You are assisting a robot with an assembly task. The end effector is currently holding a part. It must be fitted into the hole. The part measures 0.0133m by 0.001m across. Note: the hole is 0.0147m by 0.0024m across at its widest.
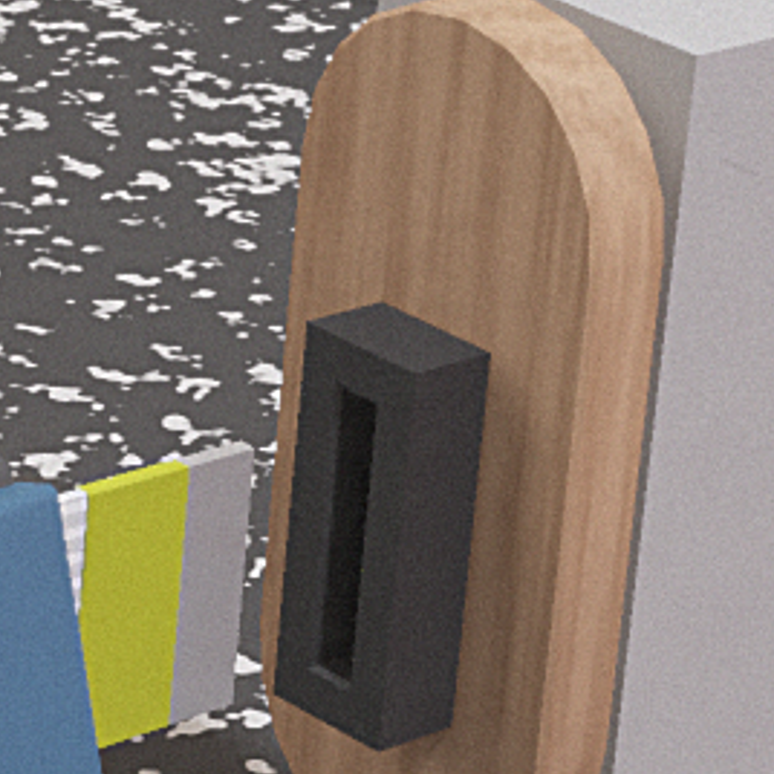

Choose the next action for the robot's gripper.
It's lined up and straight, so push it straight in.
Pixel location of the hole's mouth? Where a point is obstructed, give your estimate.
(342, 537)
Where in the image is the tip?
(236, 573)
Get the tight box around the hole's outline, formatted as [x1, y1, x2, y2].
[312, 389, 372, 684]
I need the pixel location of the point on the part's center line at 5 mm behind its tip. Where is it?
(155, 598)
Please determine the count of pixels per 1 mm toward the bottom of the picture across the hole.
20.8
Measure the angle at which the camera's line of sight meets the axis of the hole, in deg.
50°
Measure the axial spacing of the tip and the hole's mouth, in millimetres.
7.0 mm
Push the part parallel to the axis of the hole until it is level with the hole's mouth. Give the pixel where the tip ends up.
(345, 539)
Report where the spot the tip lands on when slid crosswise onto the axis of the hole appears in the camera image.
(233, 571)
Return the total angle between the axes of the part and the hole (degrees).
0°
